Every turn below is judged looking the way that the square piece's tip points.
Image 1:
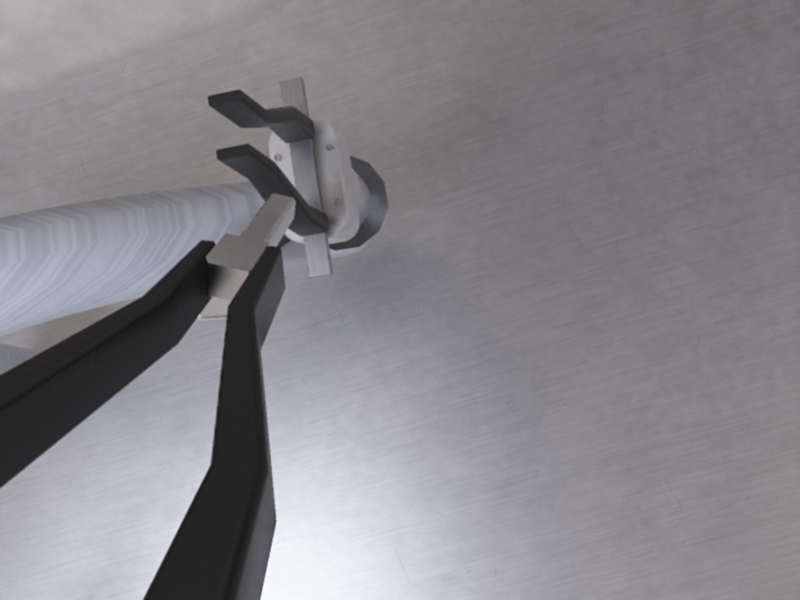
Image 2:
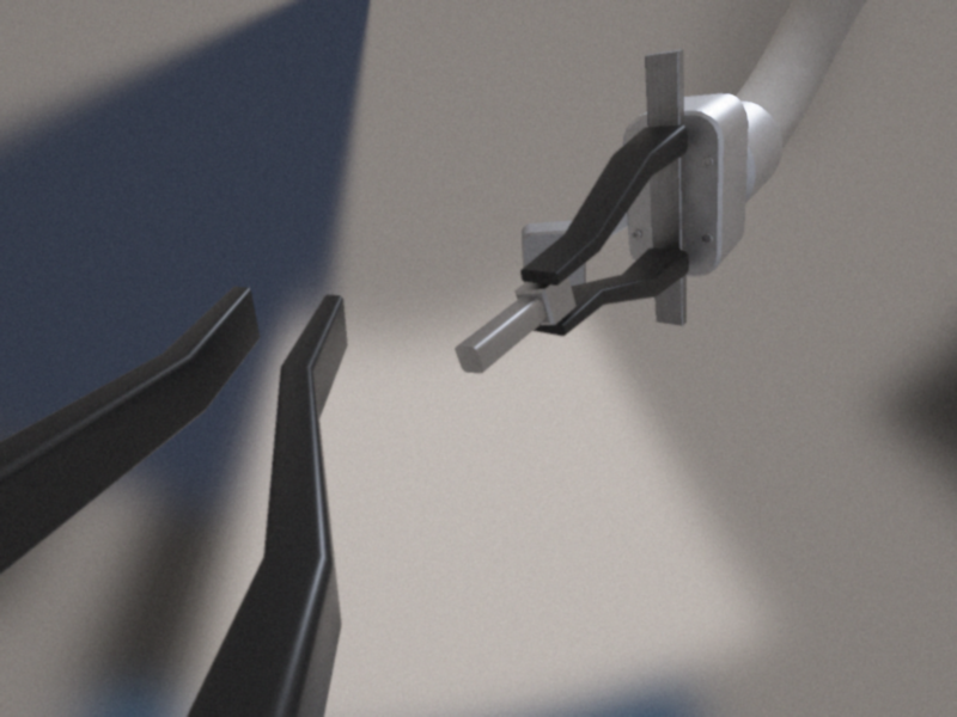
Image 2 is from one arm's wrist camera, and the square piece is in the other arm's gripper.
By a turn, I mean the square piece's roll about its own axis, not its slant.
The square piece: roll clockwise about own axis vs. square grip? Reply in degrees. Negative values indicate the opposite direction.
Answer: 9
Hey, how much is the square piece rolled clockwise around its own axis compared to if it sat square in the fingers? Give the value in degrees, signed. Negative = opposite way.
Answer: 9
